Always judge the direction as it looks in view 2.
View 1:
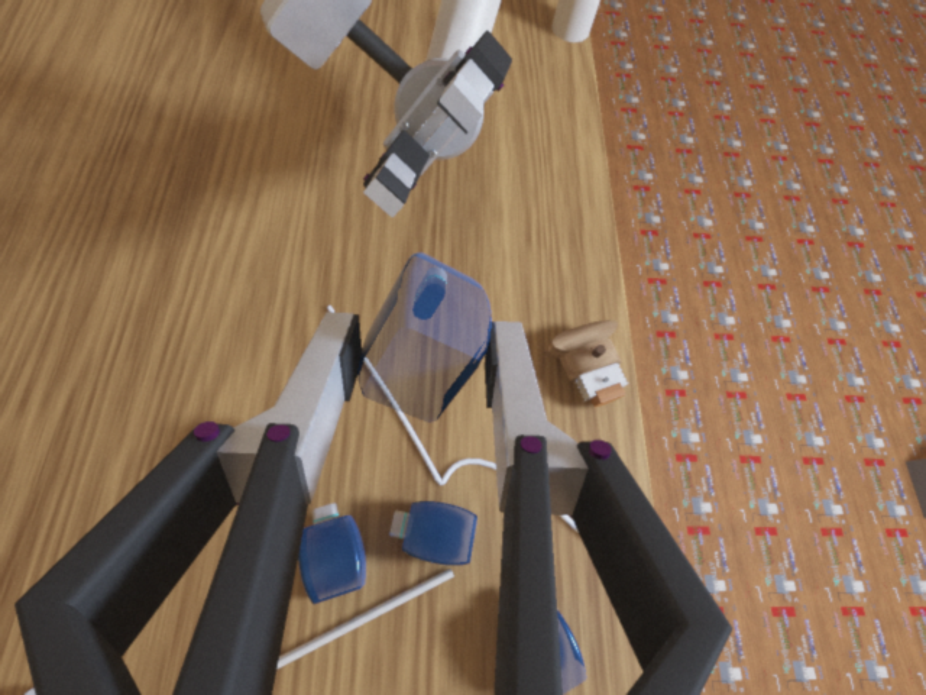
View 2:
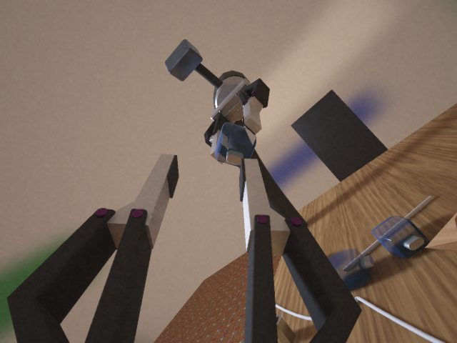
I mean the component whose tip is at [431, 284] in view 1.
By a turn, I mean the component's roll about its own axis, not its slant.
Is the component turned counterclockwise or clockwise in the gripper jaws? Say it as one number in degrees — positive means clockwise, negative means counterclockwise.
-26.5
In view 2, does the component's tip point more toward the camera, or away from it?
Toward
